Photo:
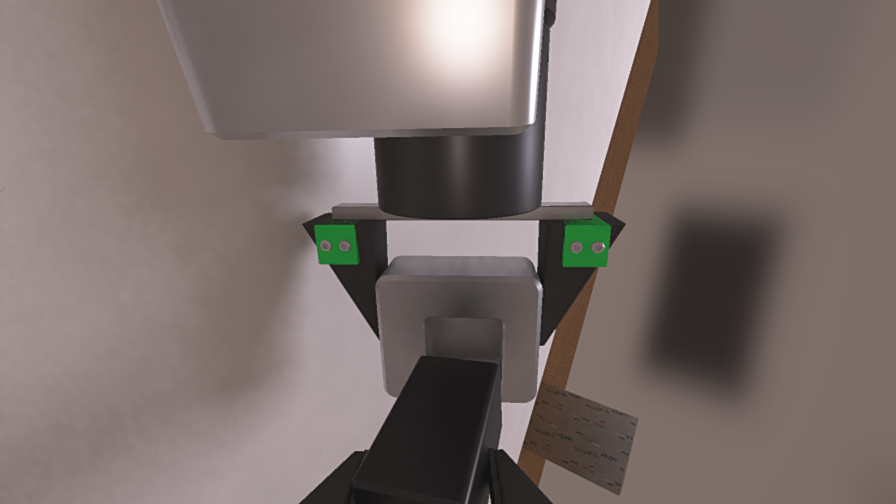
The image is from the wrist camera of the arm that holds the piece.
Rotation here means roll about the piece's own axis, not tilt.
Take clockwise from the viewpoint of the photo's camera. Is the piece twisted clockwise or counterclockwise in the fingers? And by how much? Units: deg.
4 degrees counterclockwise
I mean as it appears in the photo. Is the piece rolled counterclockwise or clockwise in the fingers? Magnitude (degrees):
4 degrees counterclockwise
